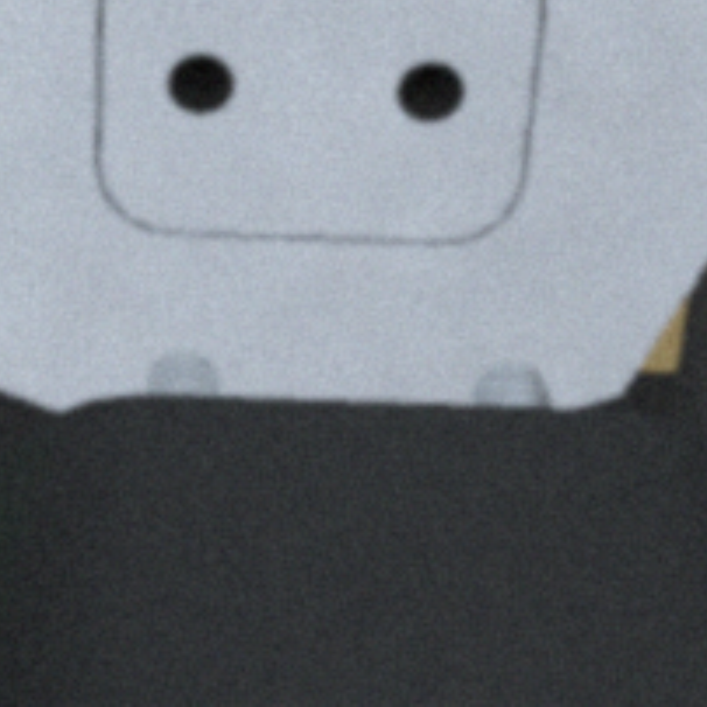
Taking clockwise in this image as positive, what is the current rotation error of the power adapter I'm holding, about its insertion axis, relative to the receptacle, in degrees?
-2°
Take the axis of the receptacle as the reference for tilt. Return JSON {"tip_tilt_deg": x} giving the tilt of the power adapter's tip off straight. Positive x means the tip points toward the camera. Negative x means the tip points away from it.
{"tip_tilt_deg": -5}
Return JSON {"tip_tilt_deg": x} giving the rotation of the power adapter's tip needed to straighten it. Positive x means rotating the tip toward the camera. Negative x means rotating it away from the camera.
{"tip_tilt_deg": 5}
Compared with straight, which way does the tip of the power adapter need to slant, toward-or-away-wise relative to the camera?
Toward the camera
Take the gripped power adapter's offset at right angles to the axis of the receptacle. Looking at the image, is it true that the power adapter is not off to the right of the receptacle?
Yes
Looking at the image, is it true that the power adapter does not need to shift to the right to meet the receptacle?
No
